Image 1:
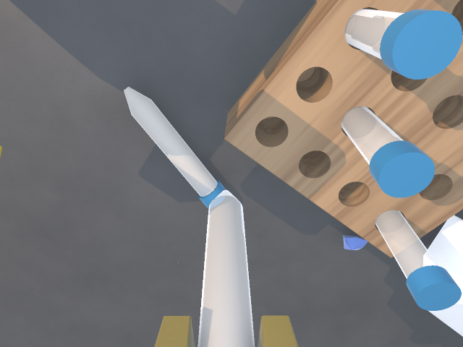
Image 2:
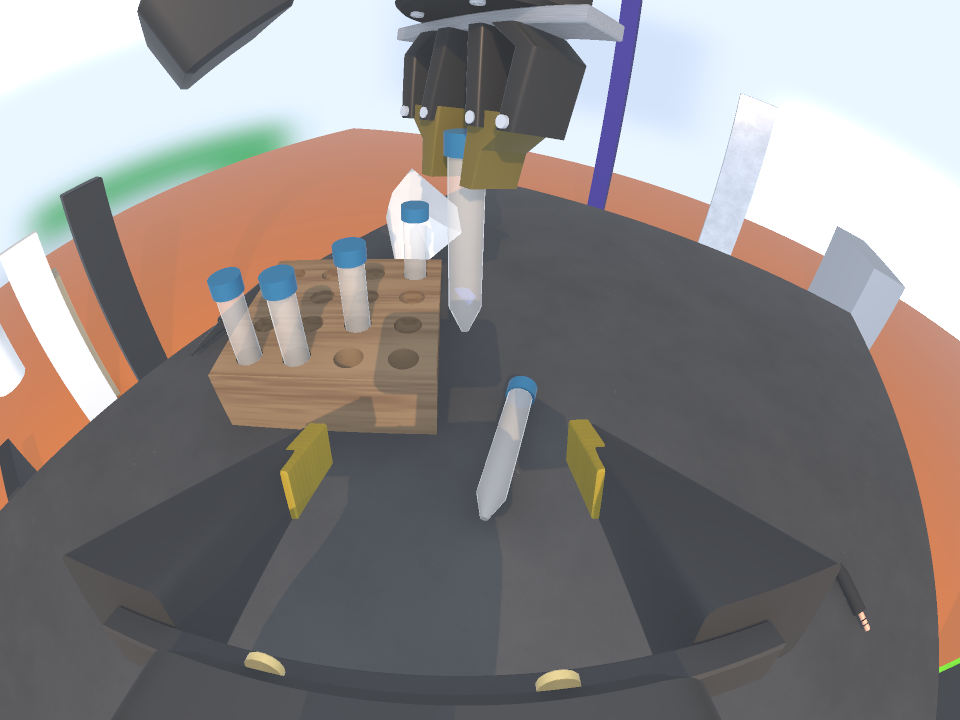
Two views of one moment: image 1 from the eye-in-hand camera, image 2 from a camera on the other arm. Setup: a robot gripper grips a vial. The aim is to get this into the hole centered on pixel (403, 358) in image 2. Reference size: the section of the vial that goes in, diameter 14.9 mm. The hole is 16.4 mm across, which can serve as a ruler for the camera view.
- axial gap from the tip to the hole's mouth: 23 mm
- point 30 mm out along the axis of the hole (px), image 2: [400, 311]
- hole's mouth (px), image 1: [271, 132]
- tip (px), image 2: [464, 329]
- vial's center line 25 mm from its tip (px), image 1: [225, 226]
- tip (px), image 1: [225, 193]
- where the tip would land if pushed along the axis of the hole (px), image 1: [227, 169]
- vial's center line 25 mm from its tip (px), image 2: [465, 283]

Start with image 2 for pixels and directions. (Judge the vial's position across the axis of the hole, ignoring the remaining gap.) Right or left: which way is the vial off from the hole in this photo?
It's off to the right.

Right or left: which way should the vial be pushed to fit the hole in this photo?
It should be pushed to the left.
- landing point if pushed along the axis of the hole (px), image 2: [462, 365]
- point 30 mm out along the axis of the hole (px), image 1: [277, 159]

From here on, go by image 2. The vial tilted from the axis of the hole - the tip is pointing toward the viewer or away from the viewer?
toward

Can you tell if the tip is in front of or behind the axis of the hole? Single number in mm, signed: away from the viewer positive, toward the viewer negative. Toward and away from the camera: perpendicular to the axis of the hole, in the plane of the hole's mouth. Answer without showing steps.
-5

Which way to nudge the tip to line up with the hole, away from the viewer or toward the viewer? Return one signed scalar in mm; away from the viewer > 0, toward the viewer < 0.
5

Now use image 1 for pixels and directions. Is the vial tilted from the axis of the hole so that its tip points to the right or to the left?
left

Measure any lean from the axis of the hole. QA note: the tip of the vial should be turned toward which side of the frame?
Right
